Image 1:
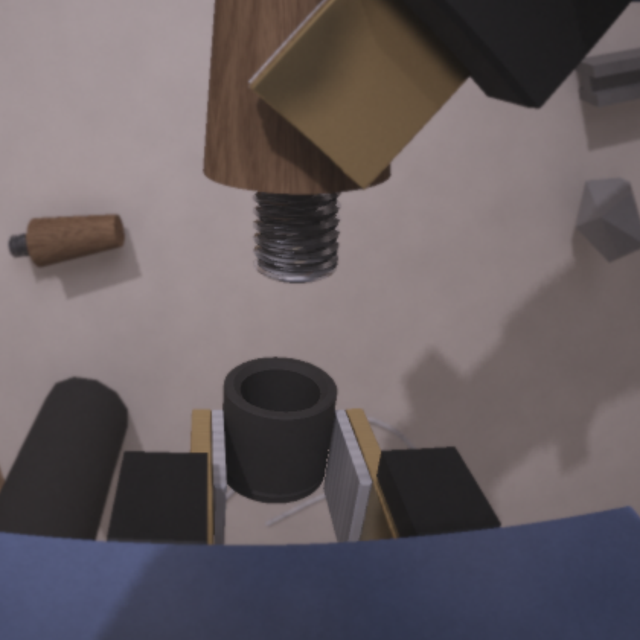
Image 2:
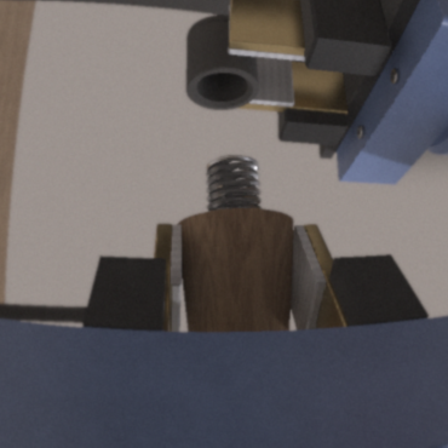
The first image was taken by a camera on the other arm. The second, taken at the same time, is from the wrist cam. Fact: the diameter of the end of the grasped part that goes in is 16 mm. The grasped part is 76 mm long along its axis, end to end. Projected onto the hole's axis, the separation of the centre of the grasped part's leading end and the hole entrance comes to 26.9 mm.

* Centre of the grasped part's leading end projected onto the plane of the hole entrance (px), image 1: [285, 390]
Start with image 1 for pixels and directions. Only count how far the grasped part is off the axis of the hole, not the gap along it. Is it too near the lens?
Yes
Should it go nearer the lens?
No
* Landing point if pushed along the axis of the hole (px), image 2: [229, 90]
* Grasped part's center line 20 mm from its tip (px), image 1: [297, 160]
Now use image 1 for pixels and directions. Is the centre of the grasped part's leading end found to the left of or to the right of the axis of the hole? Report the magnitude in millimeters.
Right, 1.0 mm
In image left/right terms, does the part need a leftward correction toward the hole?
Yes
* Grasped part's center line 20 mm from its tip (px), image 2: [235, 231]
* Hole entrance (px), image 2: [222, 91]
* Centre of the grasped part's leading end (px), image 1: [295, 267]
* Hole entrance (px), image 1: [280, 384]
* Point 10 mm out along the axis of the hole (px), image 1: [284, 342]
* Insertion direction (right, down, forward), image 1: [-0.02, 0.93, 0.38]
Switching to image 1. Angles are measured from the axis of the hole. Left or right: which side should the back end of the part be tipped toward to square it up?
Right
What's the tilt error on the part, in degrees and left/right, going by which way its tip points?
3° right
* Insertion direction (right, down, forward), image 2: [0.02, -0.85, 0.53]
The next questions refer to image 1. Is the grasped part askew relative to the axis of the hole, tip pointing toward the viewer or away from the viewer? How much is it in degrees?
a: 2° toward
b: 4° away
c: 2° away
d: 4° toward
c
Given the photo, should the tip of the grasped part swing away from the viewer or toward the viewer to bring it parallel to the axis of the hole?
Toward
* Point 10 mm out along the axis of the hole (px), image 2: [223, 117]
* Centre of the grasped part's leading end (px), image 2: [232, 165]
